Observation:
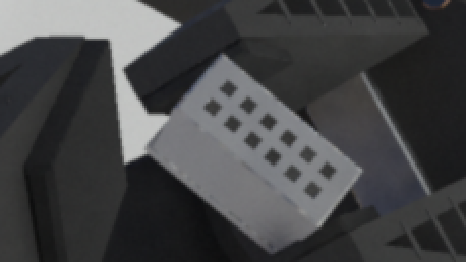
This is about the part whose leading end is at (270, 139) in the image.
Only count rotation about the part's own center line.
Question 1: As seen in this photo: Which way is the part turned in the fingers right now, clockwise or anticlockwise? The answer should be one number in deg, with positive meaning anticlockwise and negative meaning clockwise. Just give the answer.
23

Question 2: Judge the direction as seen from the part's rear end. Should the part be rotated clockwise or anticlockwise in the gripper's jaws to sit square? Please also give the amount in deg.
Anticlockwise, 23°
